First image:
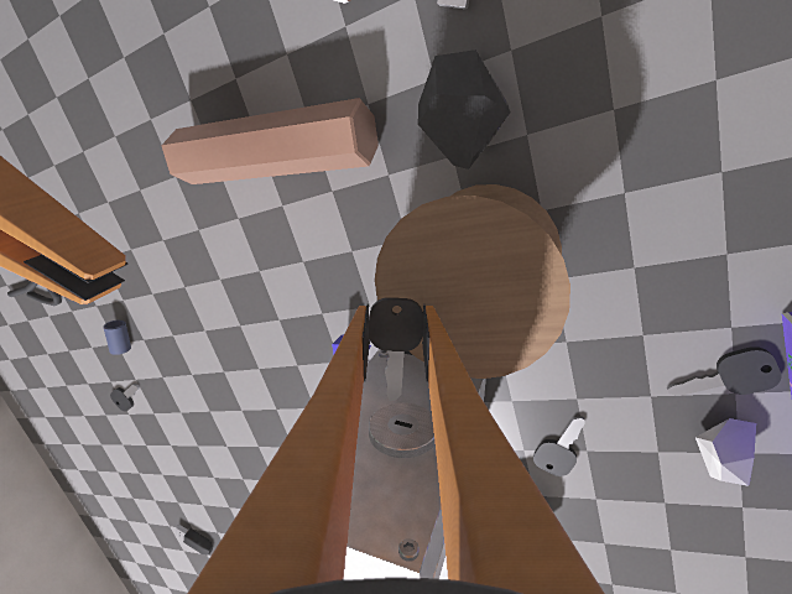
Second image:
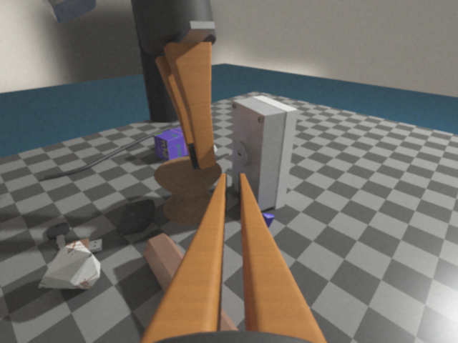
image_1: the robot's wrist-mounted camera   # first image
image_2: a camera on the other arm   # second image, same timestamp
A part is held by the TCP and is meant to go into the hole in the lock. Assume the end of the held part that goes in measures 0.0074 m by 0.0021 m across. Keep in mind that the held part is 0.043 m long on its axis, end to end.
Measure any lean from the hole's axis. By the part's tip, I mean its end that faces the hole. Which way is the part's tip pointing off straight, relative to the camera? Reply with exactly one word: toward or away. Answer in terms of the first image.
toward
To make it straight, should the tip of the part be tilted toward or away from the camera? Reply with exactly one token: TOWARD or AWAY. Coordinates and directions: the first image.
AWAY
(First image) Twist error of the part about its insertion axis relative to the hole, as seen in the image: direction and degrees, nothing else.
counterclockwise 20.6°
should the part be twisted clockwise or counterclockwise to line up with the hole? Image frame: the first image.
clockwise
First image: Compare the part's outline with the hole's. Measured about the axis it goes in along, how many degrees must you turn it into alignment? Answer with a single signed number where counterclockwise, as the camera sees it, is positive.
-20.6 degrees
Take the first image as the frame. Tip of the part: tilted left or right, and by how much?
Left by 2.9°
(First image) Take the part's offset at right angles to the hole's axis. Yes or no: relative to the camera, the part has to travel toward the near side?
No
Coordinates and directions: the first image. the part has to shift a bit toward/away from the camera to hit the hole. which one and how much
away, 4 mm
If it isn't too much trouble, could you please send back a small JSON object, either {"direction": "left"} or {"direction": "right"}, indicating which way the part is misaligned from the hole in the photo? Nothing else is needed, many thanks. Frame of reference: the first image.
{"direction": "left"}
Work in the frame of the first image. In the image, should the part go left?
No
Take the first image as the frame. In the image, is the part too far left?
Yes
